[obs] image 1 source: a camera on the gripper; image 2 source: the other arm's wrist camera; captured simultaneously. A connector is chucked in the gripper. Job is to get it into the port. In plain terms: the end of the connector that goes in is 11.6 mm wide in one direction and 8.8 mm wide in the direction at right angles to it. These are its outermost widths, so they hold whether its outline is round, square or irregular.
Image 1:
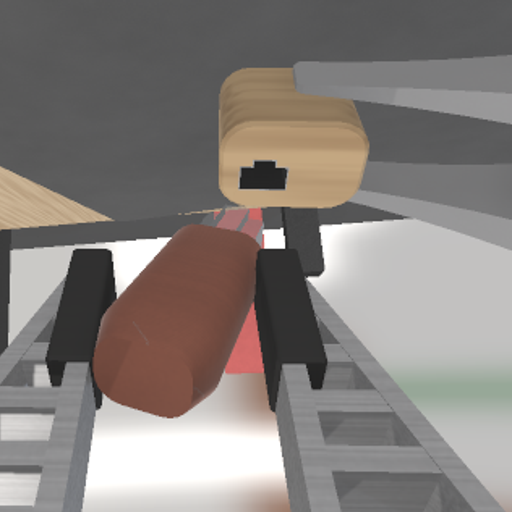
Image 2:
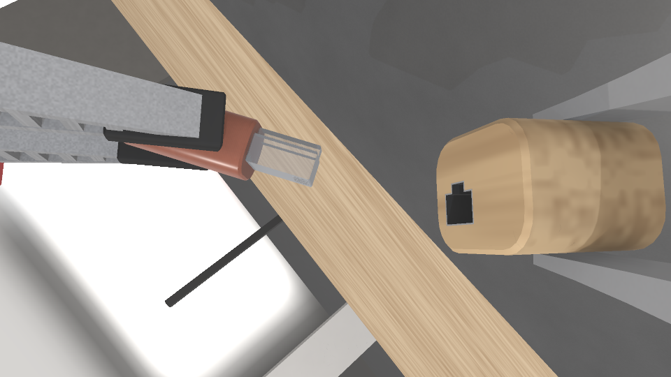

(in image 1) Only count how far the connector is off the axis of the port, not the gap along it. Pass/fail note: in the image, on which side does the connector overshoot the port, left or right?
Left

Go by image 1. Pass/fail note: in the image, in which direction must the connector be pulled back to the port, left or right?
Right

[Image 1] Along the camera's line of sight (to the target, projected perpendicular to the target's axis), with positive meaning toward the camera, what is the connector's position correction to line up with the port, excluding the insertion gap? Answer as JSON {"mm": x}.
{"mm": -10.7}

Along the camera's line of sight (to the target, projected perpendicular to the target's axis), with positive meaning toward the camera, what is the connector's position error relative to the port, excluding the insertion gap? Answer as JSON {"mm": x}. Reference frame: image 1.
{"mm": 10.7}

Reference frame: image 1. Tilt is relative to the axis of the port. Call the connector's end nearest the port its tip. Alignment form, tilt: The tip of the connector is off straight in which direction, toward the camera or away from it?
The tip is off straight by 21.2° away from the camera.

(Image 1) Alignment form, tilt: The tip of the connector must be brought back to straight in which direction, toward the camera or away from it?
The tip must be brought back 21.2° toward the camera.

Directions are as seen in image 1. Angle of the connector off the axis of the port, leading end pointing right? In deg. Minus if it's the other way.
12.8

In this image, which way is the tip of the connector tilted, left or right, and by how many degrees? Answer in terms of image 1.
Right, 12.8 degrees

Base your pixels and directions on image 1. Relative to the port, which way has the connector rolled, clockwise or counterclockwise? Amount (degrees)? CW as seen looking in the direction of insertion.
0.0°
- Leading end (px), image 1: [235, 230]
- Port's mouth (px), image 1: [263, 178]
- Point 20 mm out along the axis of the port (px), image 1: [268, 228]
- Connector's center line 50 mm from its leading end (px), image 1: [146, 369]
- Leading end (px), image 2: [314, 170]
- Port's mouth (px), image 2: [458, 208]
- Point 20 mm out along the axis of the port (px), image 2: [376, 209]
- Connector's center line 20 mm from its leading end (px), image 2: [233, 145]
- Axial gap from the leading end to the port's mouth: 31.8 mm
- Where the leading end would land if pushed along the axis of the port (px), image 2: [440, 171]
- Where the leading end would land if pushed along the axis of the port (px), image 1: [232, 147]

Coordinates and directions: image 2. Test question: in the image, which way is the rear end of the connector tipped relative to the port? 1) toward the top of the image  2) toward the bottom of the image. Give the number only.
1

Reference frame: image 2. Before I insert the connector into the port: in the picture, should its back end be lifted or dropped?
Dropped
